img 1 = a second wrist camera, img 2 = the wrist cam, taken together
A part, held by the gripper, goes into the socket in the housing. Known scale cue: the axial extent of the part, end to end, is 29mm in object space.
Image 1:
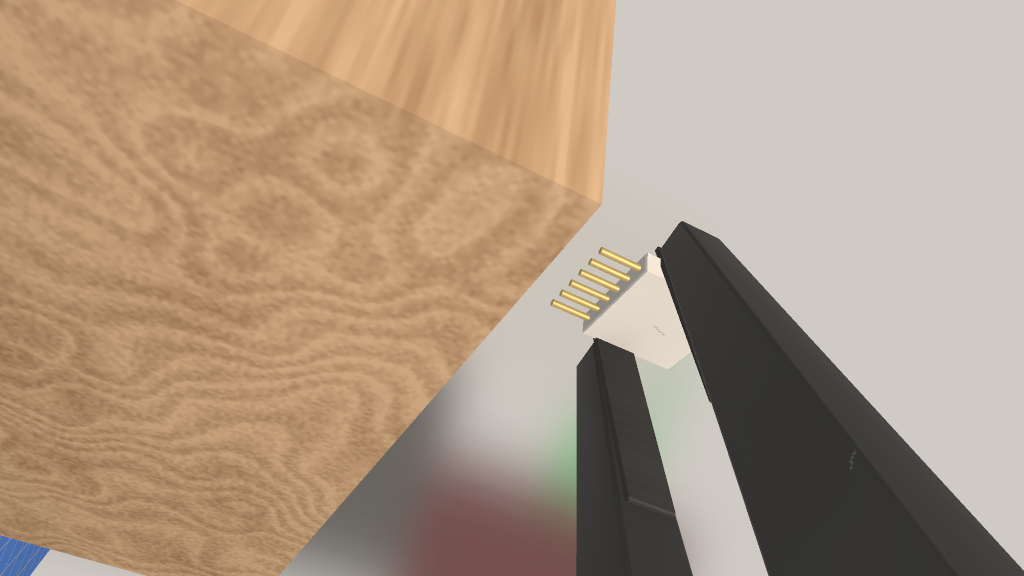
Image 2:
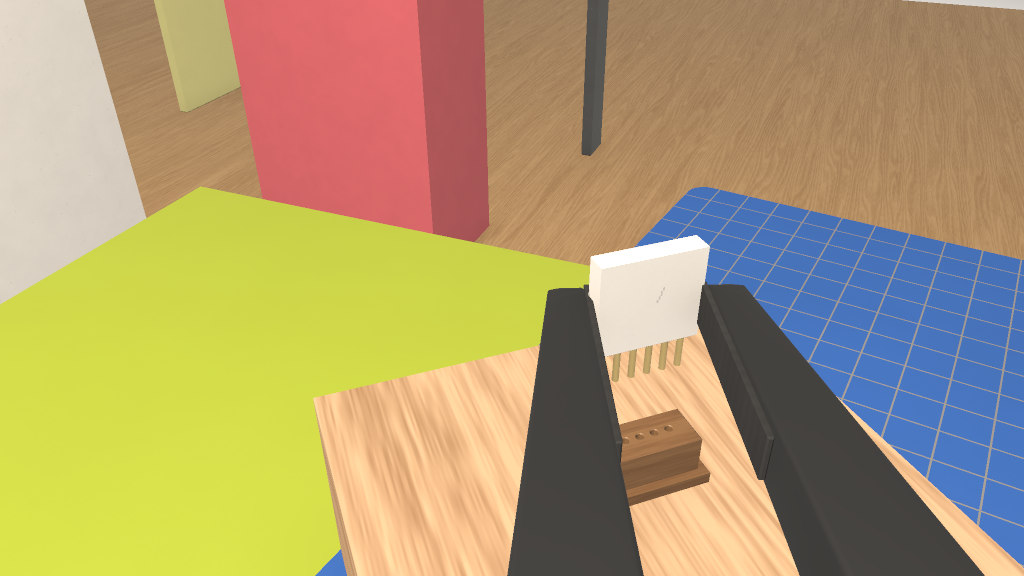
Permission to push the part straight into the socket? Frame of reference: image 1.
Yes. It's lined up and straight, so guide it straight in.
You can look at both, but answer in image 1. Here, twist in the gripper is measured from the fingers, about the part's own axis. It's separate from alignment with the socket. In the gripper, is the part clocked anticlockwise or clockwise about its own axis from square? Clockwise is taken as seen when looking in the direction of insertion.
Anticlockwise
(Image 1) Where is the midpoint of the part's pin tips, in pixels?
[575, 277]
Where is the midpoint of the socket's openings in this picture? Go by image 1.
[491, 240]
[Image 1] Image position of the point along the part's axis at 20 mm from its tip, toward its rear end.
[665, 317]
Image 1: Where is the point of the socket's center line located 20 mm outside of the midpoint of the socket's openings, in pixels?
[586, 283]
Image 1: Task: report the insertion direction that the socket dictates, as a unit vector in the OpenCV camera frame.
[-0.88, -0.38, -0.28]
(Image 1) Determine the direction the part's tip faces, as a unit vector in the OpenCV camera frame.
[-0.88, -0.38, -0.28]
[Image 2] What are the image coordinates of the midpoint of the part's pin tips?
[638, 373]
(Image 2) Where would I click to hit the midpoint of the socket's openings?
[632, 438]
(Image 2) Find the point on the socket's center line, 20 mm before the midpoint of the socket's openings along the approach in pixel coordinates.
[639, 364]
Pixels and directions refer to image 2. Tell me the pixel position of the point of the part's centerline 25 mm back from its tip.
[649, 267]
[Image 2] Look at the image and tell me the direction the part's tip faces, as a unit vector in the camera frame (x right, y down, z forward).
[0.01, 0.84, 0.54]
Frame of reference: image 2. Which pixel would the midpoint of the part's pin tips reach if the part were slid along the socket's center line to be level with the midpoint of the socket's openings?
[632, 438]
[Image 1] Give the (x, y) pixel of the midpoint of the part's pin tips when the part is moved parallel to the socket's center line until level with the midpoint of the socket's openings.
[491, 240]
